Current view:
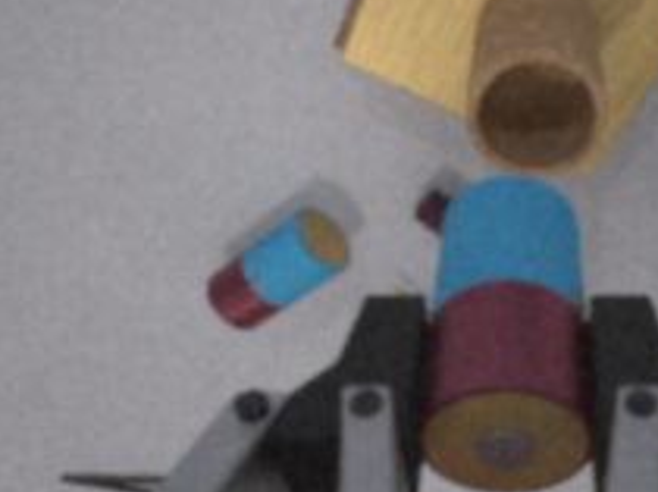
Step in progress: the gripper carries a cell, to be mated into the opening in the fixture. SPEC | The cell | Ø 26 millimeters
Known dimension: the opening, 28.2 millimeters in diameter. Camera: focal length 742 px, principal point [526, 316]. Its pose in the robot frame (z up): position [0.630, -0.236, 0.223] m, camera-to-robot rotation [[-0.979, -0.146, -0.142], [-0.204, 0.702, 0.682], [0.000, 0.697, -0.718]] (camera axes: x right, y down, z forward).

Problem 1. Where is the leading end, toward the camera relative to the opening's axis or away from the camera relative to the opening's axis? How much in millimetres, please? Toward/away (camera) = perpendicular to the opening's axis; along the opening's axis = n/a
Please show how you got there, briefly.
Leading end at [511, 231], opening at [536, 118]
Gap along the axis ≈ 44.6 mm
Pushed straight in, it lands at [513, 114]
Its miss has a component of 3.8 px toward the camera
Scale that way ≈ 3.86 px/mm
Offset = 3.8 / 3.86 = 1.0 mm
Answer: Toward, 1.0 mm

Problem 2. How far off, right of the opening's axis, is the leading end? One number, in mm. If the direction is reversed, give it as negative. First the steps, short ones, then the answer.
Leading end at [511, 231], opening at [536, 118]
Gap along the axis ≈ 44.6 mm
Pushed straight in, it lands at [513, 114]
Its miss has a component of 22.8 px left
Scale that way ≈ 4.26 px/mm
Offset = 22.8 / 4.26 = 5.4 mm
Answer: -5.4

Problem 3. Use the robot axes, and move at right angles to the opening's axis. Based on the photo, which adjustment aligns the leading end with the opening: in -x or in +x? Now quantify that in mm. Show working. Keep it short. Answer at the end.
Move right ≈ 5.3 mm, along [-0.98, -0.20, 0.00]
Move away from the camera ≈ 1.0 mm, along [-0.20, 0.98, 0.00]
x: 5.3 × -0.98 + 1.0 × -0.2 = -5.4 mm
Answer: -x, 5.4 mm

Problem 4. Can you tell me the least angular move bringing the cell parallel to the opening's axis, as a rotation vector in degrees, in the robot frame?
[0, 0, 0]

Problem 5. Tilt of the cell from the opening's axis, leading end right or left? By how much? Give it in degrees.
0°

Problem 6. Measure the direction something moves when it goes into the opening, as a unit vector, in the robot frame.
[0.00, 0.00, -1.00]

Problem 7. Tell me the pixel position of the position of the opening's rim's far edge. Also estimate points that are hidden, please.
[535, 169]

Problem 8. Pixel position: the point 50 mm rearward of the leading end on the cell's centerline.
[505, 446]

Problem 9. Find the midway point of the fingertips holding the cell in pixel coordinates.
[508, 334]

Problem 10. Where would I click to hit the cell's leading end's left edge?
[443, 231]

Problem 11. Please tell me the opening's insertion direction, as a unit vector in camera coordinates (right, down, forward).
[0.00, -0.70, 0.72]

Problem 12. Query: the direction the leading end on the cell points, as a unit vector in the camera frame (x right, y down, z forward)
[0.00, -0.70, 0.72]

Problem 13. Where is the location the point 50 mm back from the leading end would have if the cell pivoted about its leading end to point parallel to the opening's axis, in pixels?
[505, 446]
